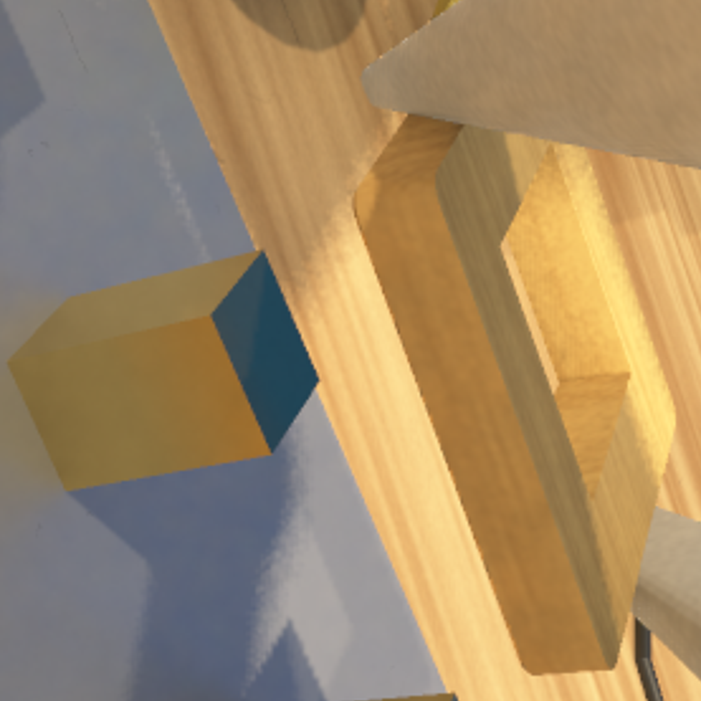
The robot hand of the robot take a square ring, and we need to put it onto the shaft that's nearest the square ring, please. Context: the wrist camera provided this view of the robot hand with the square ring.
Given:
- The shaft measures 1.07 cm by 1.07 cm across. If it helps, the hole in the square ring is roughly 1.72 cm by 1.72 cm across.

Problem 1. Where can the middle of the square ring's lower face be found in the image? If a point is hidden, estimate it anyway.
[493, 326]
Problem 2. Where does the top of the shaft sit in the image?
[267, 349]
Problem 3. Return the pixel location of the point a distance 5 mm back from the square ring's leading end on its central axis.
[569, 313]
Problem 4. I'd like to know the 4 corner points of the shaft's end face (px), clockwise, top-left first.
[263, 249], [320, 380], [271, 454], [210, 315]
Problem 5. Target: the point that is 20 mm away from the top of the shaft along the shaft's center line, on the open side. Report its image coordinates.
[540, 290]
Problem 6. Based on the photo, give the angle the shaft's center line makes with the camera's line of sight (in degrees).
62.8°
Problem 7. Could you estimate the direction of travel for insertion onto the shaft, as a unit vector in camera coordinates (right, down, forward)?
[-0.79, 0.27, 0.55]
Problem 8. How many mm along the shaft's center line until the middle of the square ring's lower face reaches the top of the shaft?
16.5 mm
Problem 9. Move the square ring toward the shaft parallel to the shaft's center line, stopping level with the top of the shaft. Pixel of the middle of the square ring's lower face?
[270, 372]
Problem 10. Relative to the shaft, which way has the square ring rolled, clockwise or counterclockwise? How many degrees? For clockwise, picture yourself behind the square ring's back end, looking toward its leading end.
0.0°
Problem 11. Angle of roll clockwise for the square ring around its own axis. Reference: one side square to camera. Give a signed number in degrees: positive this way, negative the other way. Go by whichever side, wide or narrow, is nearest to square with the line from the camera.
-23.2
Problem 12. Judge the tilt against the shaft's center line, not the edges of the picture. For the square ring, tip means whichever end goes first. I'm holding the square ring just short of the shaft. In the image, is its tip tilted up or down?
Up
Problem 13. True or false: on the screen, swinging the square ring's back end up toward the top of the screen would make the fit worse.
False
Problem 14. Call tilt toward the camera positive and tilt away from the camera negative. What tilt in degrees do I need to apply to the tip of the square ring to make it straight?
-2.8°
